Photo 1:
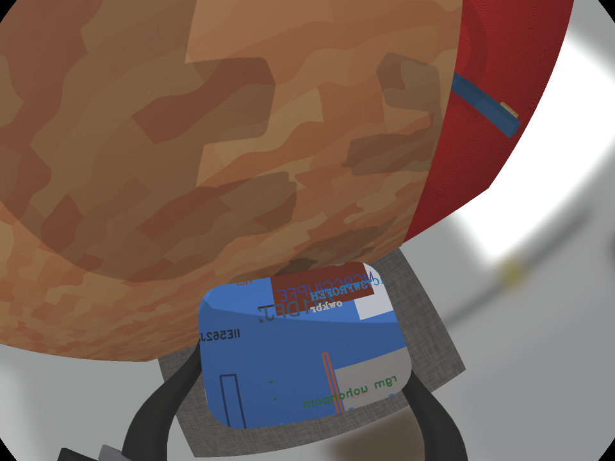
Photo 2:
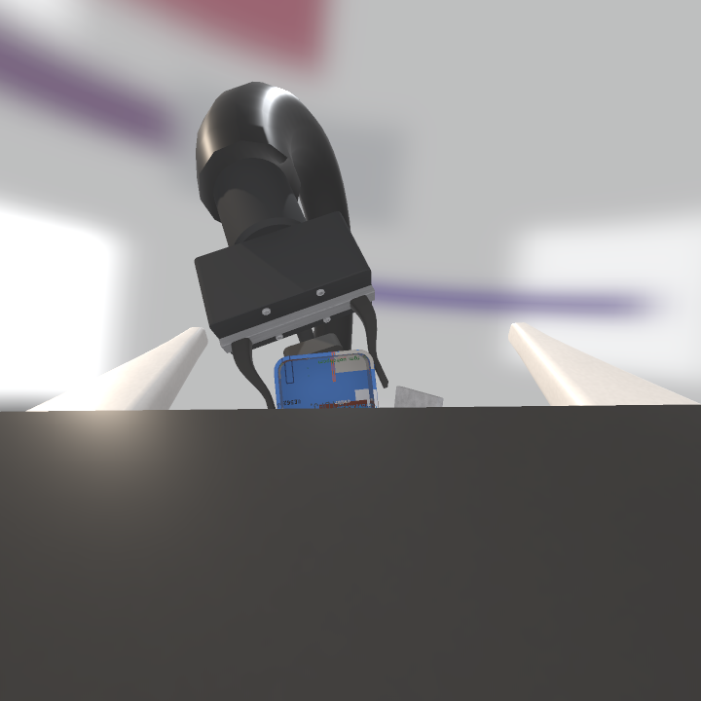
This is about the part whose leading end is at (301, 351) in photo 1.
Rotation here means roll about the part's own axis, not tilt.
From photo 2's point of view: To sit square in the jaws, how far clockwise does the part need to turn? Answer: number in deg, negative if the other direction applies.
-15
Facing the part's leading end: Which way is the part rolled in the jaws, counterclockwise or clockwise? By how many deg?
Clockwise, 15 degrees
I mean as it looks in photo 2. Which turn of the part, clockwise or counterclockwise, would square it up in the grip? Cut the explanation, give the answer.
Counterclockwise
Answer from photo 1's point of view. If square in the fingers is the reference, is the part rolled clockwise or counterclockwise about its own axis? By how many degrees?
Counterclockwise, 15 degrees
